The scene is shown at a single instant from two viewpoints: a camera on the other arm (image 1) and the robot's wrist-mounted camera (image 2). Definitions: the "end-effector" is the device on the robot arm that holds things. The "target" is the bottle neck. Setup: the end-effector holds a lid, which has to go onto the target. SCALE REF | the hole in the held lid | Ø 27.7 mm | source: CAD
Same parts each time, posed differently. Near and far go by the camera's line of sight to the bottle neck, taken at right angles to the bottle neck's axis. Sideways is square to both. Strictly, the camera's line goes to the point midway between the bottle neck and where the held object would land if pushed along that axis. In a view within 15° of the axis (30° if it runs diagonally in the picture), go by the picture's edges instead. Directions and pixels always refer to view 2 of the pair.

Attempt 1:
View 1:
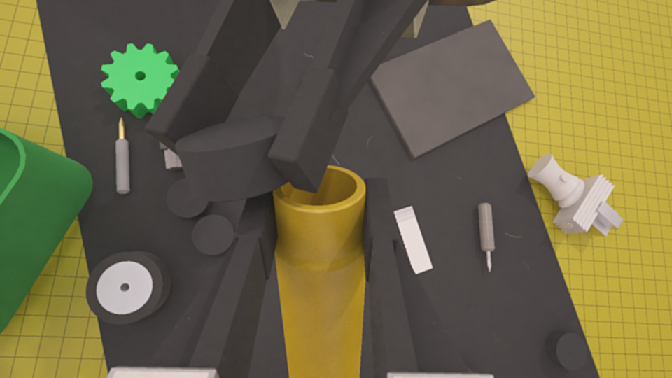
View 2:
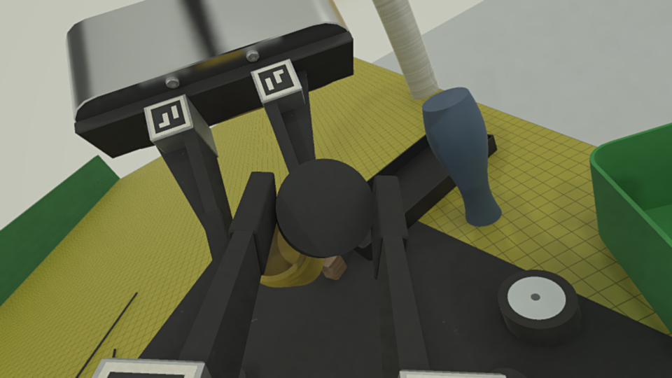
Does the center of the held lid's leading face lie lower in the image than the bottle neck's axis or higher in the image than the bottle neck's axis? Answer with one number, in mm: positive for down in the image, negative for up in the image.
-9.8
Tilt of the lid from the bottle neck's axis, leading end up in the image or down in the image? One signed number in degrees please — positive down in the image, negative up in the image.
-2
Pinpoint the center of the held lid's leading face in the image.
(320, 212)

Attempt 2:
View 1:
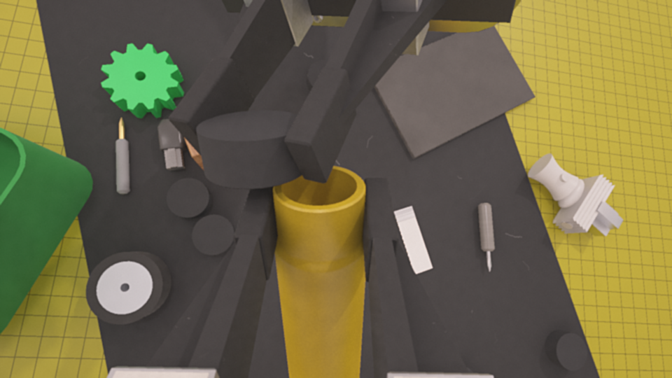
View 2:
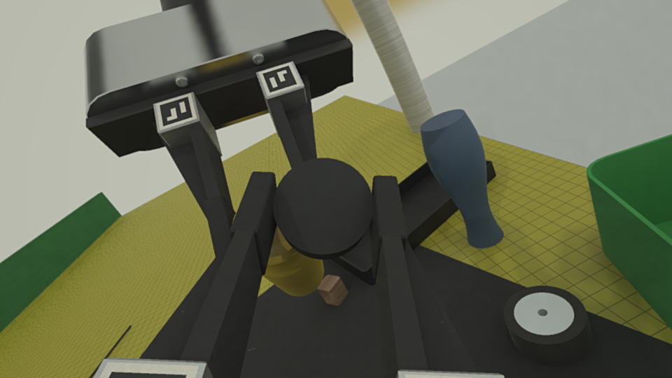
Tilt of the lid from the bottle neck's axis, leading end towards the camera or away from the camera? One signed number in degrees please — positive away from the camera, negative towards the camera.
+4
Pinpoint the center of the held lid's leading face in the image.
(323, 214)

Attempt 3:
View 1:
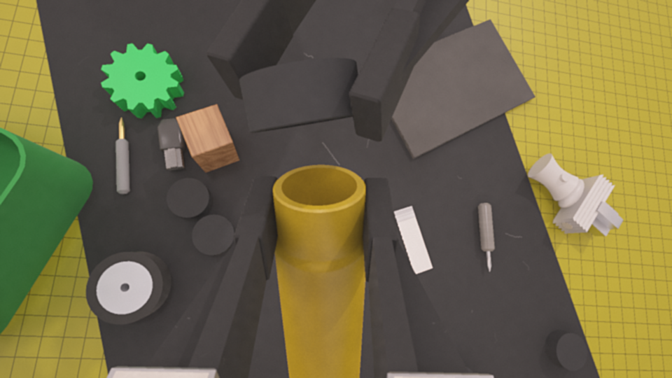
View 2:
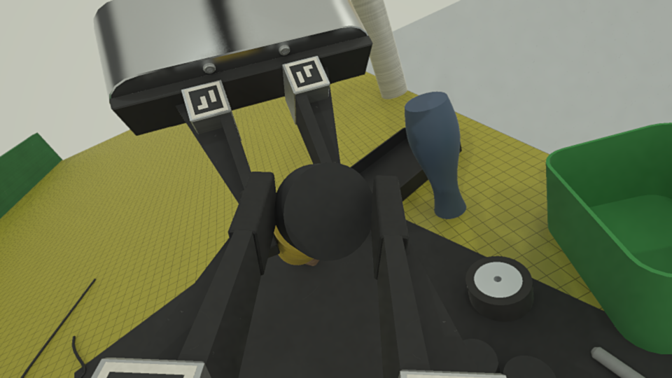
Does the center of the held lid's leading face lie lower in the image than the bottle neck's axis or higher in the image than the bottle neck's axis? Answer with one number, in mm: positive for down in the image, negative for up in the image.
-0.5
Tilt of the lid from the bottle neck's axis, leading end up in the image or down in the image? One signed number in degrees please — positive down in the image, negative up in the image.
-15
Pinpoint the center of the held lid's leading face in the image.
(316, 208)

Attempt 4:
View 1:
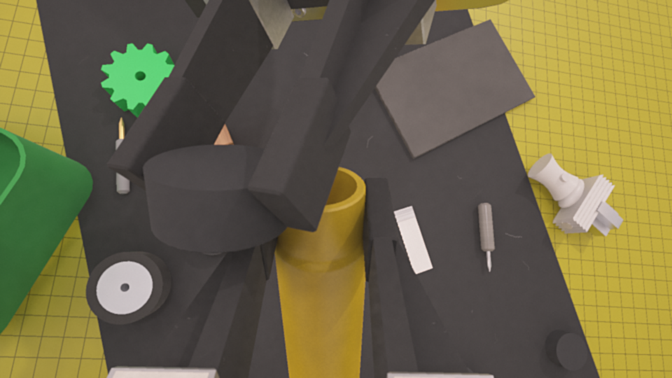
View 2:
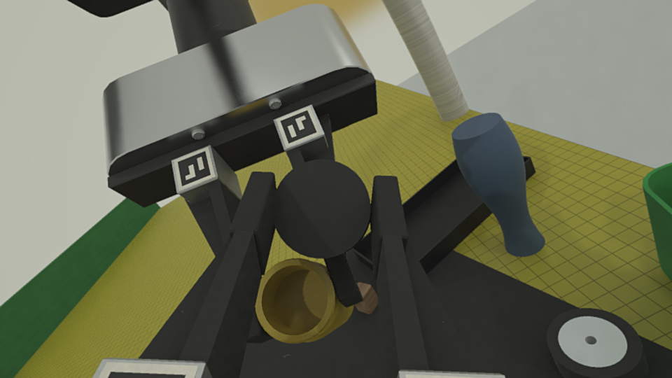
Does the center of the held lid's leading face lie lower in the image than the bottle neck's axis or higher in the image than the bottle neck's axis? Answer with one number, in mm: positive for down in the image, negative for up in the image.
-28.3
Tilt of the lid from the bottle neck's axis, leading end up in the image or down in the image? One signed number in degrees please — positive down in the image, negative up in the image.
-10
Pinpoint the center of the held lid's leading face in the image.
(326, 211)

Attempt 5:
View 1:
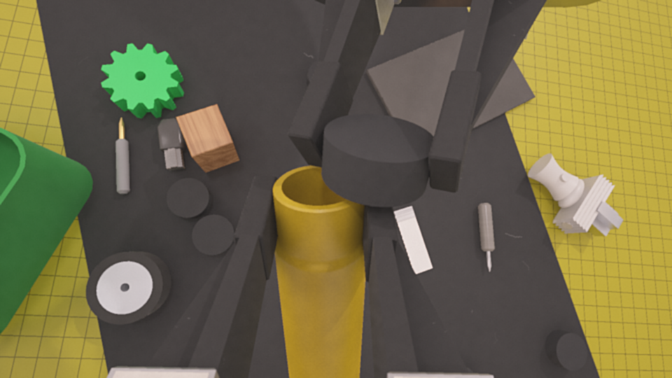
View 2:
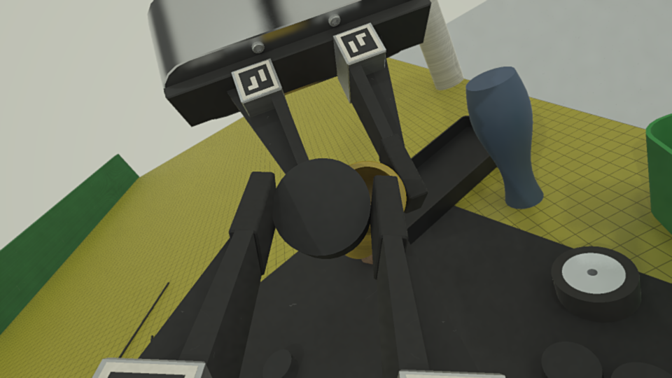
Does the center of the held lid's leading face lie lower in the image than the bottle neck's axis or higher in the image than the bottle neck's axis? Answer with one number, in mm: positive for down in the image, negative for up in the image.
+6.5
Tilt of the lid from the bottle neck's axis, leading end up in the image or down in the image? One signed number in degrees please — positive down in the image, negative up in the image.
+1
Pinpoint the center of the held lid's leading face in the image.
(326, 213)

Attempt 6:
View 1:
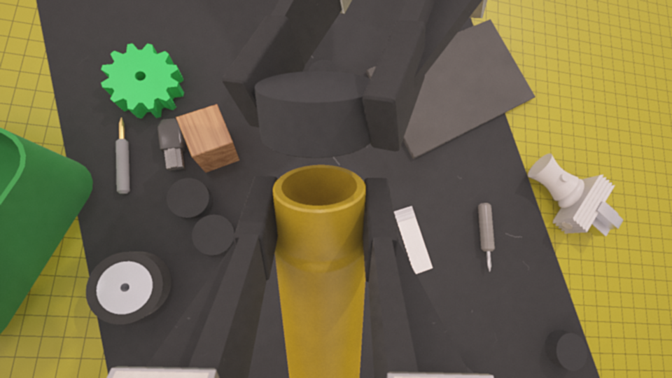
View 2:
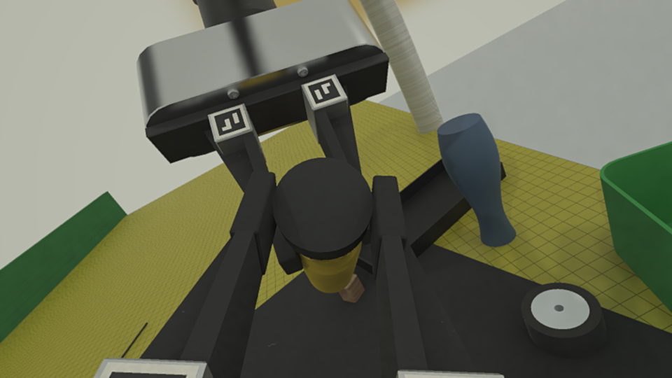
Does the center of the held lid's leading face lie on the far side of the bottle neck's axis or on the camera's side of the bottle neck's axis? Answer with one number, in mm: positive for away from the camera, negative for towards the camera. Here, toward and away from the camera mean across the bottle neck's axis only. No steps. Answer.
0.0
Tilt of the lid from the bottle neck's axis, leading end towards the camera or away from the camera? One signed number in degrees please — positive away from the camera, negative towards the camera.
0
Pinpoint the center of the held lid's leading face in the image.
(324, 215)
